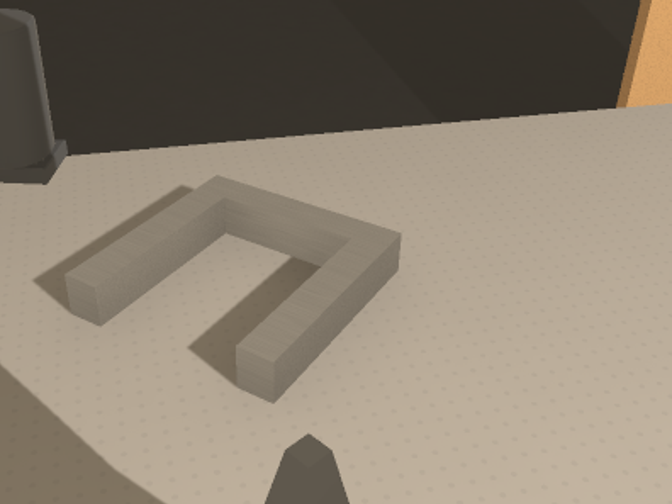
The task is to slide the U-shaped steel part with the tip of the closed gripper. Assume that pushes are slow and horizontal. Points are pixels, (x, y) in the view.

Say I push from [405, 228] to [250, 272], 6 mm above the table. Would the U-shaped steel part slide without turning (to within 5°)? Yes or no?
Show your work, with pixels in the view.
In the view, it goes mostly left.
The center of mass is at [255, 260]. Projected to the push's height, it's at [255, 271].
The push's line passes through the center of mass.
Pushing left, through the center of mass, slides it with almost no turn.
Answer: Yes
